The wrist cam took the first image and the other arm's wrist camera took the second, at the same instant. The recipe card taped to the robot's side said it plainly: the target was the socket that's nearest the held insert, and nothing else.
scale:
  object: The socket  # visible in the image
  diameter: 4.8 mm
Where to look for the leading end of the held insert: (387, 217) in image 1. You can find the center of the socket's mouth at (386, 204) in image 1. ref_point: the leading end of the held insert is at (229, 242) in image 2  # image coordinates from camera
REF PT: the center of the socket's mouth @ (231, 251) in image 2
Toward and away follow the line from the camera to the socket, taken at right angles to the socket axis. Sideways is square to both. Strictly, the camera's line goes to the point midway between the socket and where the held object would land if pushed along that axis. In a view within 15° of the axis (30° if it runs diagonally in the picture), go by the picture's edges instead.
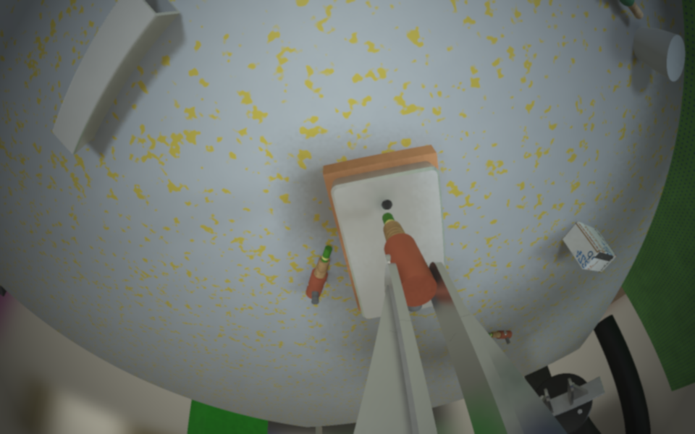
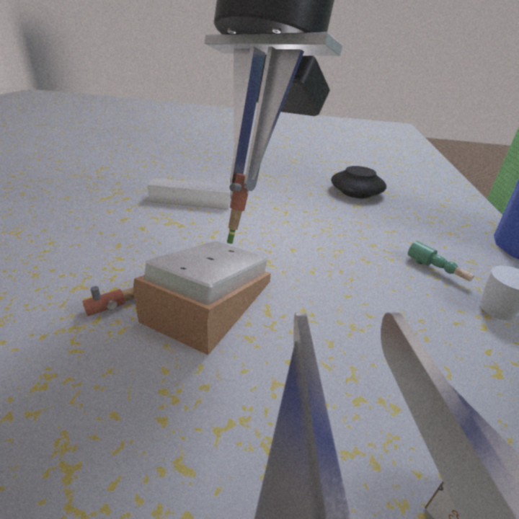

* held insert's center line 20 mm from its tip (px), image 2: (235, 216)
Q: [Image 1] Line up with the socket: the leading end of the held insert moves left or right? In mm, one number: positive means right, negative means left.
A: 1.5
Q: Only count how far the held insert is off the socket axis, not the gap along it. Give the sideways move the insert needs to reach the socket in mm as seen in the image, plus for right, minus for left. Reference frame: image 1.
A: +1.5 mm
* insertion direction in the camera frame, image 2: [-0.19, 0.94, 0.28]
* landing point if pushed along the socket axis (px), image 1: (385, 211)
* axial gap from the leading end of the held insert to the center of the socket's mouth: 6.5 mm
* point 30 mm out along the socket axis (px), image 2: (238, 211)
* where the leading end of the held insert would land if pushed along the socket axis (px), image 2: (228, 251)
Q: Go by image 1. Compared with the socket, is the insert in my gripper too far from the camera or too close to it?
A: It's too far from the camera.
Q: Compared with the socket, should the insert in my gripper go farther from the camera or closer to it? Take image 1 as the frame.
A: It should go closer to the camera.
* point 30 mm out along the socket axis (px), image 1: (398, 237)
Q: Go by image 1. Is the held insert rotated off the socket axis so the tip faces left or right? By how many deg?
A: 2° left
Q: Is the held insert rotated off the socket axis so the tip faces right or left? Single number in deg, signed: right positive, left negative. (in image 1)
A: -2
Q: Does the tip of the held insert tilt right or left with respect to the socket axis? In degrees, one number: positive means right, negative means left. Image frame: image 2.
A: -2
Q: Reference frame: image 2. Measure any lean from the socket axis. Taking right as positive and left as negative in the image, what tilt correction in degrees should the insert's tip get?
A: 2°
